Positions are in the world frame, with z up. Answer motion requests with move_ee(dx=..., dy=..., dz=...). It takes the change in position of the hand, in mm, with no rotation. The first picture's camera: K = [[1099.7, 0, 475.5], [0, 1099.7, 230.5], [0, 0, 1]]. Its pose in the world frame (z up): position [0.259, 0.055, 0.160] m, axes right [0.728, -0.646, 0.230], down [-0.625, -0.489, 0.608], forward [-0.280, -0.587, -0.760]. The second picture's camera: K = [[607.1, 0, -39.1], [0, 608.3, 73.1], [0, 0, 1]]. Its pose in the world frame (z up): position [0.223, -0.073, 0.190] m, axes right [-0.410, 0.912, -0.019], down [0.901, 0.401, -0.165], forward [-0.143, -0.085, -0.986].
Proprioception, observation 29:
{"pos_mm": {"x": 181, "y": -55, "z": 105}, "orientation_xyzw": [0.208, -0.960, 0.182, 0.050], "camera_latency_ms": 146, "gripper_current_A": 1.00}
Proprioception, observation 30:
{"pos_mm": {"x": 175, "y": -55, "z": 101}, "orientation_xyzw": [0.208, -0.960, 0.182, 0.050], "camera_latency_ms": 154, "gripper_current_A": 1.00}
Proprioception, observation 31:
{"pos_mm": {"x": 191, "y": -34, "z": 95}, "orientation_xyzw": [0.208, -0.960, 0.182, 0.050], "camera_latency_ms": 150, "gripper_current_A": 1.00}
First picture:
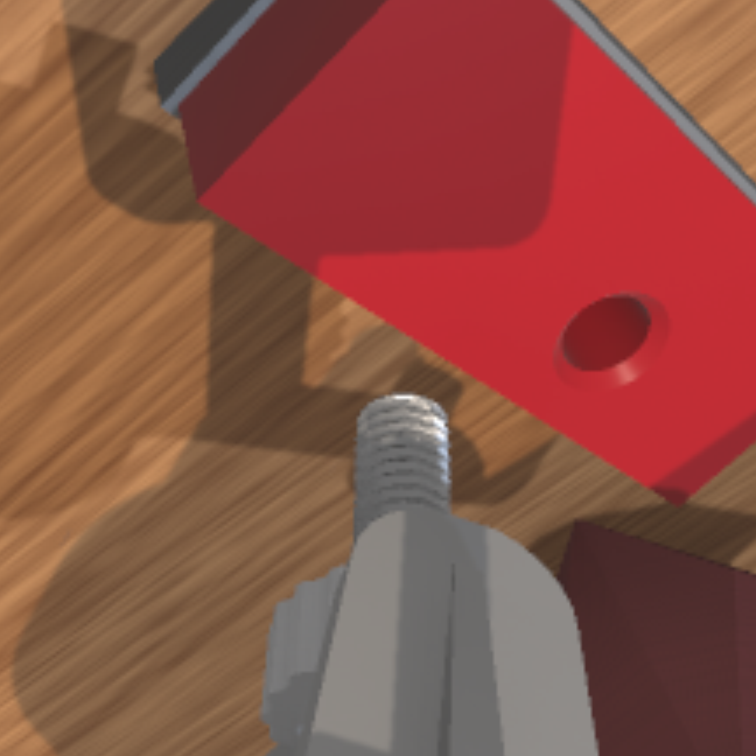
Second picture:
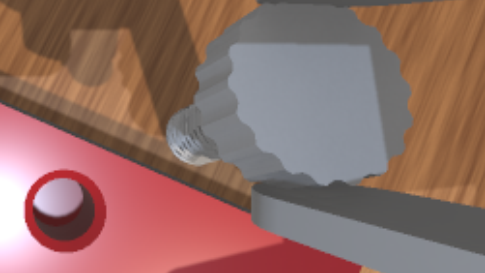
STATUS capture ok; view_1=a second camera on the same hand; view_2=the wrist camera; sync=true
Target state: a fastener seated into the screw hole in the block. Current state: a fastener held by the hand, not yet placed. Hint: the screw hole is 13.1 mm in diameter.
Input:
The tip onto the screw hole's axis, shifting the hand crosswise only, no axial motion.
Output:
move_ee(dx=25, dy=-17, dz=-2)

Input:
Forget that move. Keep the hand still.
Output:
move_ee(dx=0, dy=0, dz=0)

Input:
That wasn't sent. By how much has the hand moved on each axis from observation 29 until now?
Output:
{"x": 10, "y": 21, "z": -10}
